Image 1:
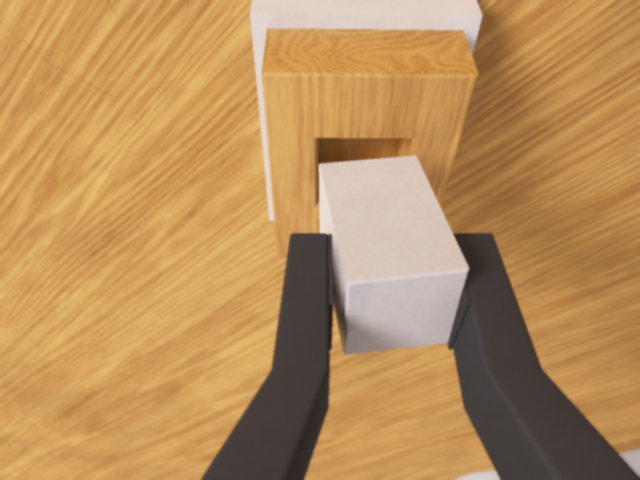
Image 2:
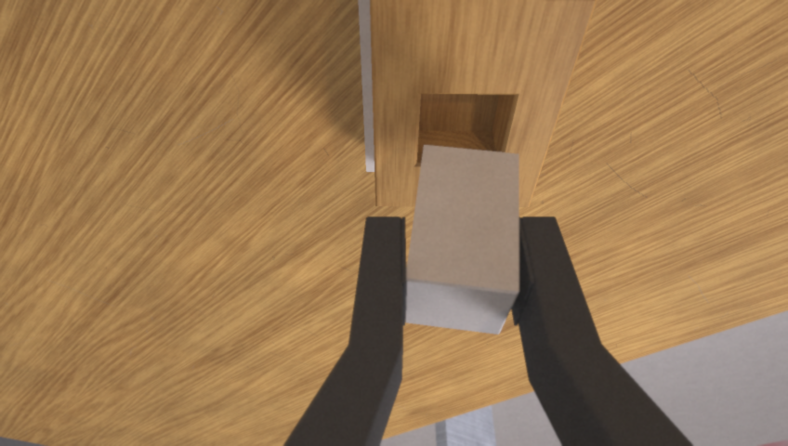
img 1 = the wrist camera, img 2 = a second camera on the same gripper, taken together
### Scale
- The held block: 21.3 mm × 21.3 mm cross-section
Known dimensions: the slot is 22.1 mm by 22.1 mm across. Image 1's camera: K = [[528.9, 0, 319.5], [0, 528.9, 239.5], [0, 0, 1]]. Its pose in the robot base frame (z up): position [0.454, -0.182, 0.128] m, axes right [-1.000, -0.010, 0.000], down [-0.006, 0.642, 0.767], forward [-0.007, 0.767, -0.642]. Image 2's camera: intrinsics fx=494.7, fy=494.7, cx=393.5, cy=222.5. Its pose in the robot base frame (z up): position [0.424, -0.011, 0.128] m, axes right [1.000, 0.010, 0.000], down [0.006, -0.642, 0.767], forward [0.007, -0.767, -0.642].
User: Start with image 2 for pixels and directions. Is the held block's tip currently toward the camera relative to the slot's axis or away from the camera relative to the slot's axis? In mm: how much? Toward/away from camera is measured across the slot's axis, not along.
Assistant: Away, 4.1 mm

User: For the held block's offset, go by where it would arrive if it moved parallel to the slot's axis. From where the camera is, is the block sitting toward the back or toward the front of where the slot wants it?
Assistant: back

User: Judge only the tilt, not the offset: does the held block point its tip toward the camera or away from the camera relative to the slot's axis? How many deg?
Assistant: Toward, 5°

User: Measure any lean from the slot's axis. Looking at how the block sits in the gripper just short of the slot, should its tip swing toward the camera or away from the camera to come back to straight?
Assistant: Its tip should swing 5° away from the camera.

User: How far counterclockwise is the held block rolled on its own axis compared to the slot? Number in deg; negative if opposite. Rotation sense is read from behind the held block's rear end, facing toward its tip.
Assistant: 1

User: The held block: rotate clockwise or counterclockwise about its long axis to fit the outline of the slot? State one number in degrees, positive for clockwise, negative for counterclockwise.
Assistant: 1

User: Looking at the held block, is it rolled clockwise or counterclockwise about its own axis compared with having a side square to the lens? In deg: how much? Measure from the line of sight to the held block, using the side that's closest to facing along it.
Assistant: Clockwise, 4°
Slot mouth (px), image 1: [361, 175]
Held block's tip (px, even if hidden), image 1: [365, 196]
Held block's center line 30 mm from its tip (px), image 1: [396, 295]
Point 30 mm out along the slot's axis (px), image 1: [369, 271]
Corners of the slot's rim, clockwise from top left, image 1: [318, 140], [412, 141], [400, 206], [317, 205]
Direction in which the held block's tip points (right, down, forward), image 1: [-0.14, -0.68, 0.72]
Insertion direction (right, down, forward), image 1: [0.00, -0.77, 0.64]
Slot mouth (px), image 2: [462, 132]
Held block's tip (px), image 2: [465, 177]
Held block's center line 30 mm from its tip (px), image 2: [457, 288]
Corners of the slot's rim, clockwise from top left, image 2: [421, 95], [515, 96], [498, 165], [416, 164]
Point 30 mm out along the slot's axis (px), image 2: [475, 224]
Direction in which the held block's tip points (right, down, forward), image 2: [0.14, -0.83, 0.55]
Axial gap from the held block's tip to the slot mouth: 11.7 mm
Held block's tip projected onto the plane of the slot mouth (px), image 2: [461, 145]
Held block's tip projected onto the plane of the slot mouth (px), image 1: [362, 162]
